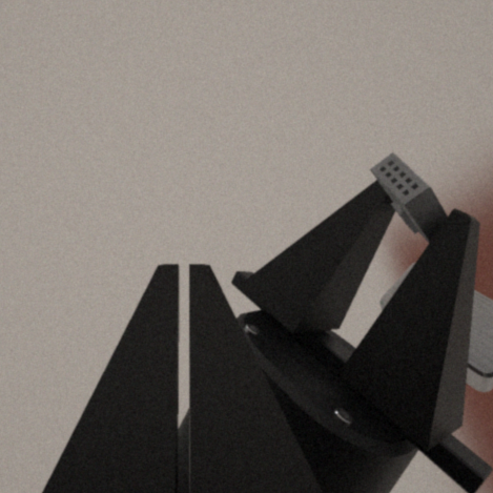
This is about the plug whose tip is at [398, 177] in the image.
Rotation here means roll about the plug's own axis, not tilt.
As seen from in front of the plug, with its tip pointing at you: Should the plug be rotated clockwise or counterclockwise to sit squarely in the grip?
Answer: counterclockwise
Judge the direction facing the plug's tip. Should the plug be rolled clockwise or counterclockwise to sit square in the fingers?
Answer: counterclockwise
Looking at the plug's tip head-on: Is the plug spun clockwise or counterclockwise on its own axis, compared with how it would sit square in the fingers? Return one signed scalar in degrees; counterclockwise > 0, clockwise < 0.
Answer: -21
